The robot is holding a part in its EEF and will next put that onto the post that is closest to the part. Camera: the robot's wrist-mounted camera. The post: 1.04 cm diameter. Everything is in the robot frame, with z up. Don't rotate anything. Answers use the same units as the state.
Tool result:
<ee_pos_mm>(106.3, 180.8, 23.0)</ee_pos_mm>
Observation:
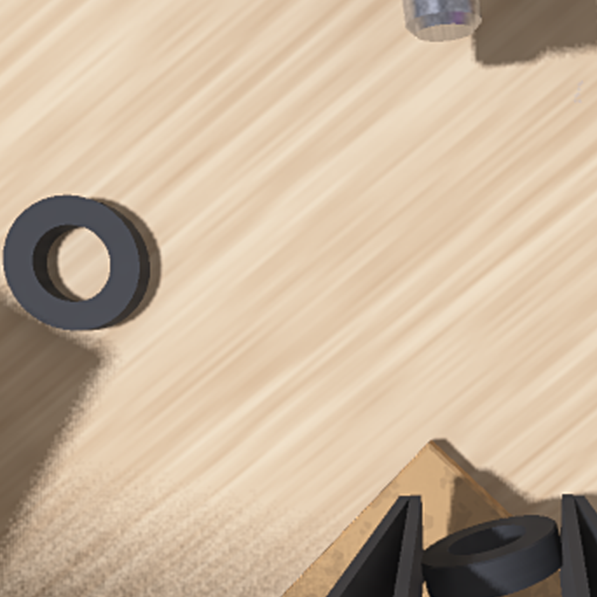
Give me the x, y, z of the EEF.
(106.3, 180.8, 23.0)
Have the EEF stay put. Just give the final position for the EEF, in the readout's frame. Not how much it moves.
(106.3, 180.8, 23.0)
